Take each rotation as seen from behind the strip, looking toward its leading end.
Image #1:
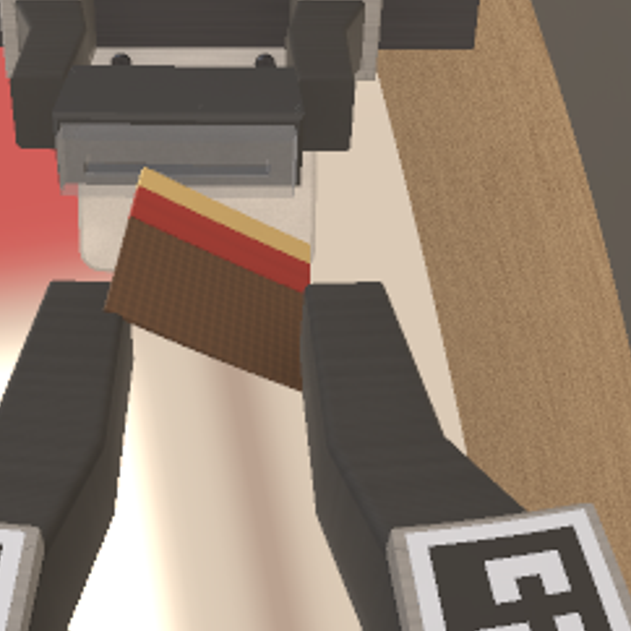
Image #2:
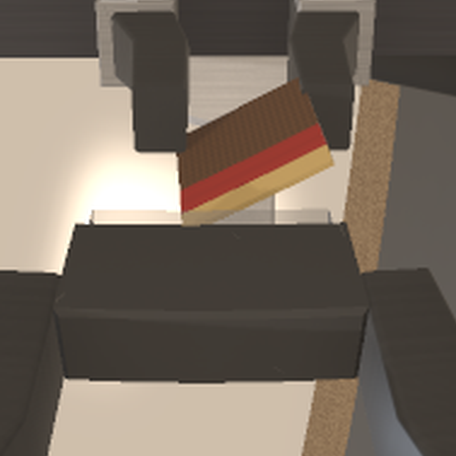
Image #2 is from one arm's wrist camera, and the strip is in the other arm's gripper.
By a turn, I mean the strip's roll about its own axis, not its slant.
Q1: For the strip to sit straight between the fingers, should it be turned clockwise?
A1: No

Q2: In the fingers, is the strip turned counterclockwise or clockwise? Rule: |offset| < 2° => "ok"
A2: Clockwise
